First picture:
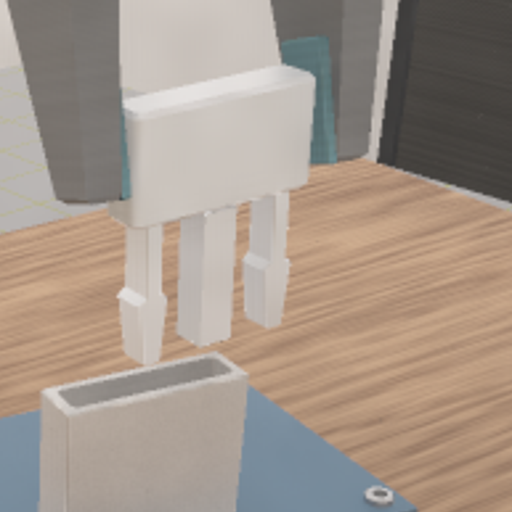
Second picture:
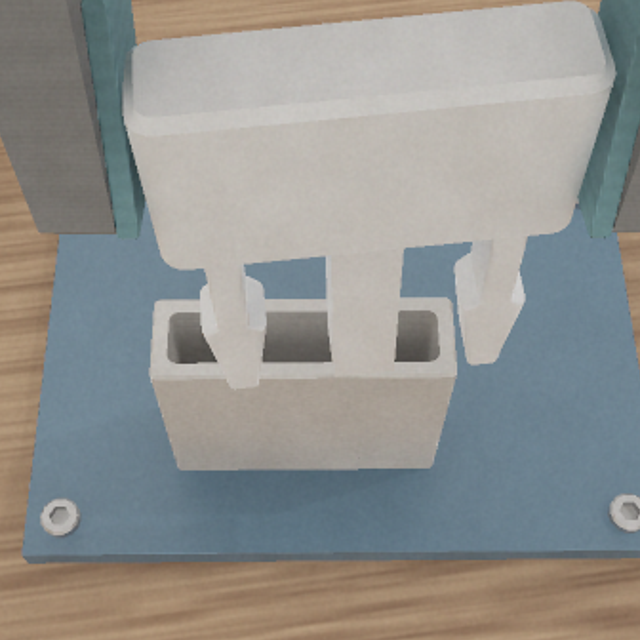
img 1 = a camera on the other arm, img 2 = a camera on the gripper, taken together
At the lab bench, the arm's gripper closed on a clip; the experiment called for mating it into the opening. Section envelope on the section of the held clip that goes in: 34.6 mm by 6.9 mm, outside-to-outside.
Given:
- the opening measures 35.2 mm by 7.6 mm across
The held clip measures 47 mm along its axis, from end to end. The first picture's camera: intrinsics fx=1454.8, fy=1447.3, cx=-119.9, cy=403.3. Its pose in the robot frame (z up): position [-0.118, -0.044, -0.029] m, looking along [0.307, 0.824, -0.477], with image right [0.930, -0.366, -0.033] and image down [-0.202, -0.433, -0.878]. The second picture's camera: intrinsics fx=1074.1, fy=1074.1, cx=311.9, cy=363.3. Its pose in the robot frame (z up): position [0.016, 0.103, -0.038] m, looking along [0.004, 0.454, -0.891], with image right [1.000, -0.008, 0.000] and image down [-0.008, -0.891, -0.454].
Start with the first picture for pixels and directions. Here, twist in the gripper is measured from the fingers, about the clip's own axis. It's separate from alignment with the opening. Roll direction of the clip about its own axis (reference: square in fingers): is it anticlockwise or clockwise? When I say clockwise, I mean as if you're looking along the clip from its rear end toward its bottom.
Anticlockwise
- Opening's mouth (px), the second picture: (303, 336)

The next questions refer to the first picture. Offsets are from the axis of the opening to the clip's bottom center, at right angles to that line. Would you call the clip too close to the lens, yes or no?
Yes

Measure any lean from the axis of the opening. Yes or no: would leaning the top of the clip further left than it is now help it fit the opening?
no

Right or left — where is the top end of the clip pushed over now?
It is pushed over to the left.
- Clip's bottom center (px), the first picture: (203, 338)
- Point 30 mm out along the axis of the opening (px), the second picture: (301, 200)
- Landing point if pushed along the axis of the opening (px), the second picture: (356, 391)

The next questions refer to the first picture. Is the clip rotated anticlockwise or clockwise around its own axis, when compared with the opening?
Anticlockwise

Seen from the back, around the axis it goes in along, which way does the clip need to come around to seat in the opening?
Clockwise
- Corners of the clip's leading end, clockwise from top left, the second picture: (226, 337), (486, 311), (497, 362), (229, 389)
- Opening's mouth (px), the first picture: (145, 381)
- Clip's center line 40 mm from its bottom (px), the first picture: (211, 130)
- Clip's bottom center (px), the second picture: (360, 349)
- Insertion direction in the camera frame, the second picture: [0.00, 0.45, 0.89]
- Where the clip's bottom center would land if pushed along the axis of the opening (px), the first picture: (198, 392)
